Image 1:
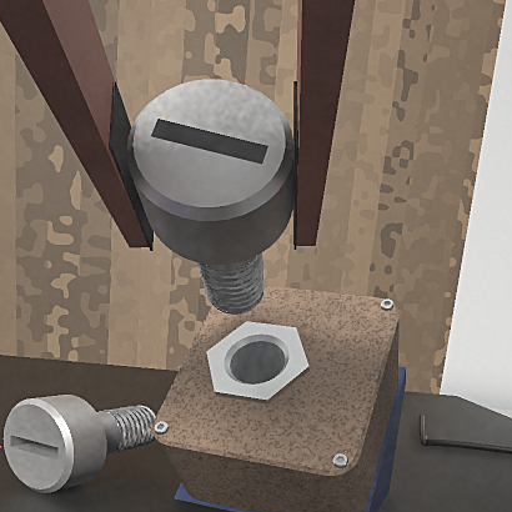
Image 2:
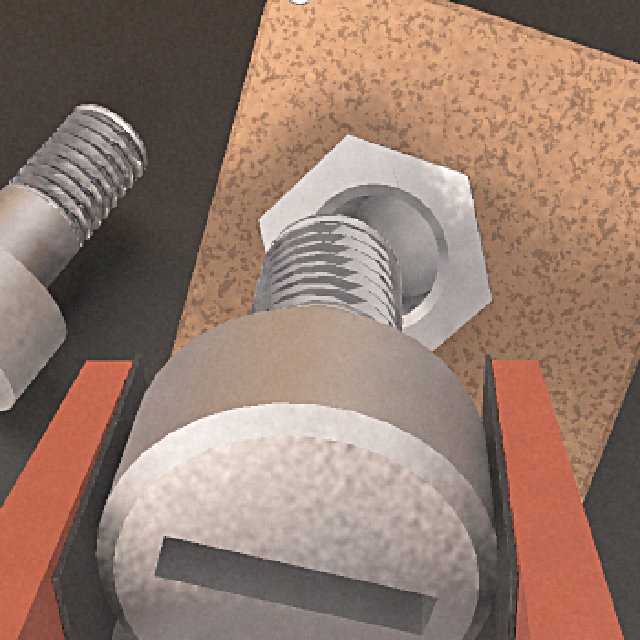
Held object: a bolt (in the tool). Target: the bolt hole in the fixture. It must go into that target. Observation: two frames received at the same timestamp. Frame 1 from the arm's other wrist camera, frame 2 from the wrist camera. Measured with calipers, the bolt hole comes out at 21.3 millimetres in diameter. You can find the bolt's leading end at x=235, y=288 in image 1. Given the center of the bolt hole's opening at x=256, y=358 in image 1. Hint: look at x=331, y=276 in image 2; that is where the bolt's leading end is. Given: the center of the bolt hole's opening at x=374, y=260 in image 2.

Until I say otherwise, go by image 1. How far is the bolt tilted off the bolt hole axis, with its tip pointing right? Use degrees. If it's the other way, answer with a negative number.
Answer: -3

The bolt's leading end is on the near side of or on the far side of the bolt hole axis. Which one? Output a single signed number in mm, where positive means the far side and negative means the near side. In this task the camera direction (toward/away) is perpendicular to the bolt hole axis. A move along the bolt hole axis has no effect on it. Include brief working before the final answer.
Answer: Tip at x=235, y=288, bolt hole at x=256, y=358
Gap along the axis ≈ 33.5 mm
Pushed straight in, it lands at x=254, y=356
Its miss has a component of 2.3 px to the far side
Scale that way ≈ 1.95 px/mm
Offset = 2.3 / 1.95 = 1.2 mm
Answer: 1.2

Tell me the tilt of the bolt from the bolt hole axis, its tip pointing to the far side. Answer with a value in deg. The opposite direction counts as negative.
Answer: 21
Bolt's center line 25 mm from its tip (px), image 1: x=227, y=245
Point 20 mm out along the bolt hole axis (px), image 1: x=245, y=320
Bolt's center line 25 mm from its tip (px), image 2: x=321, y=367
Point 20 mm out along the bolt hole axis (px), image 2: x=353, y=273
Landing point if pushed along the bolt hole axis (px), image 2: x=370, y=253

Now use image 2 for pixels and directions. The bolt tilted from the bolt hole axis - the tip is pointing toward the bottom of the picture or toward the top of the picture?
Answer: Up

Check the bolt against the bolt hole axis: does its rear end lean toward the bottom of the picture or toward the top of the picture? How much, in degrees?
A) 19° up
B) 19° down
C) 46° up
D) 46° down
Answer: B
